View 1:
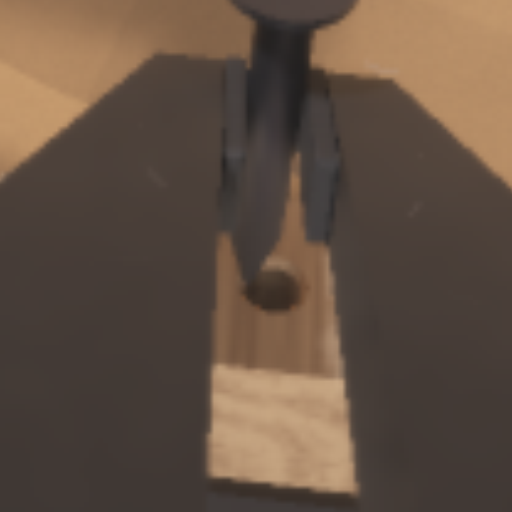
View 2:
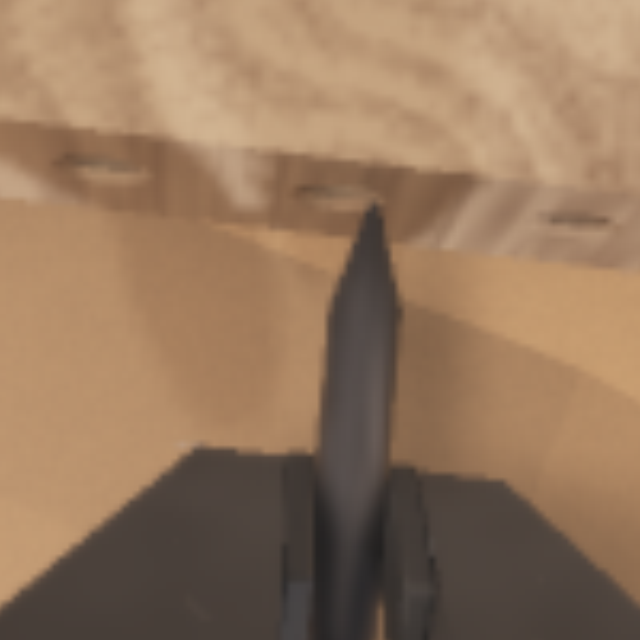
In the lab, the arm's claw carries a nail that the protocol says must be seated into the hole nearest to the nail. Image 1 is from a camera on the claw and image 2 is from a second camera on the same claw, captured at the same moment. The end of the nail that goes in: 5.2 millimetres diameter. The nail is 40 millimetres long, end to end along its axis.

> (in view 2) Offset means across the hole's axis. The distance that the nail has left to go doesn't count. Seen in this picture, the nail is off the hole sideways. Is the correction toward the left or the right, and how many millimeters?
Toward the left, 2.6 mm
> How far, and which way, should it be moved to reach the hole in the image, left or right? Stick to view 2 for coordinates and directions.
2.6 mm left
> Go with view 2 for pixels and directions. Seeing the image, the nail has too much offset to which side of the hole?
The right
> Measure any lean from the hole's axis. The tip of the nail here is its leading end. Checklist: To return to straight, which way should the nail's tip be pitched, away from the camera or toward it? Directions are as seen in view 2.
The tip should be pitched 5° toward the camera.
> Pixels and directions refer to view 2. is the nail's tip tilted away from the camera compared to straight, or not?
yes
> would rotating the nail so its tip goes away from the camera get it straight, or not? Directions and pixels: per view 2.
no
